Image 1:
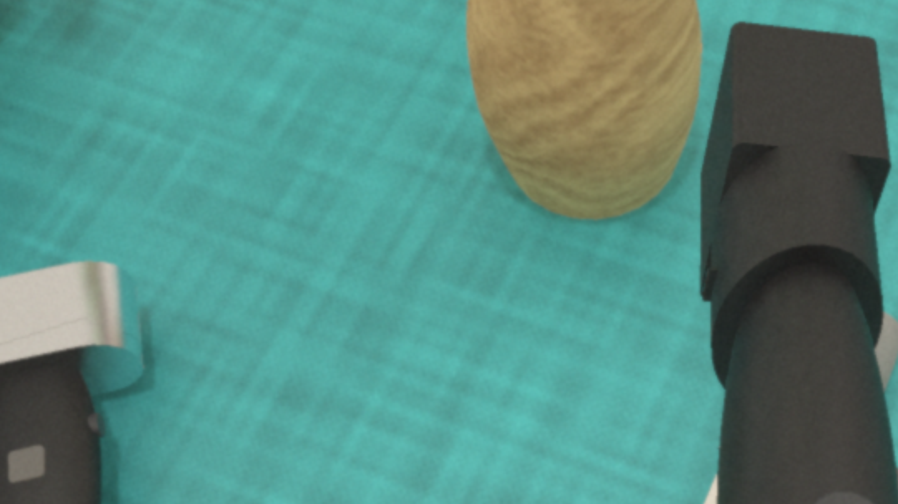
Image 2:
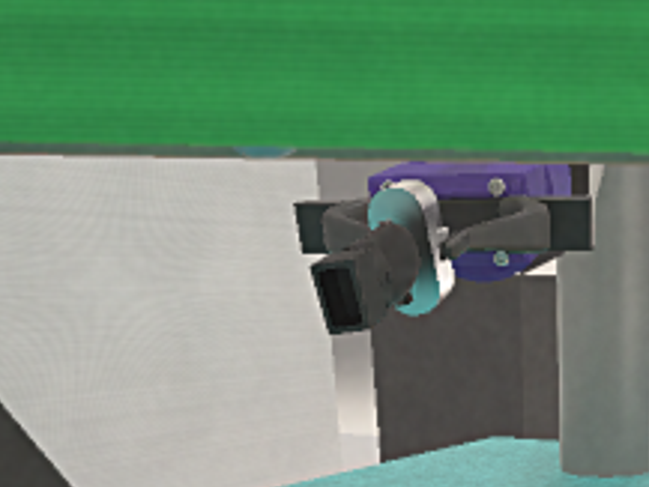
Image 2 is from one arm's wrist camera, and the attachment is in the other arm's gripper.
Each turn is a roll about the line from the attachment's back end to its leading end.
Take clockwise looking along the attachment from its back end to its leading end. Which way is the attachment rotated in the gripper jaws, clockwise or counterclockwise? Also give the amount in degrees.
Clockwise, 7°
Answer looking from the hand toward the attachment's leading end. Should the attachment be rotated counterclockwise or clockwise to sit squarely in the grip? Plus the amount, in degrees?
Counterclockwise, 7°
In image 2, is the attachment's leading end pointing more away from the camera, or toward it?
Toward
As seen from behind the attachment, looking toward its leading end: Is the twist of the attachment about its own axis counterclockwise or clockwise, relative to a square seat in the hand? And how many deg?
Clockwise, 7°
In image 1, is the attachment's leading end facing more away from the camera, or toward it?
Away
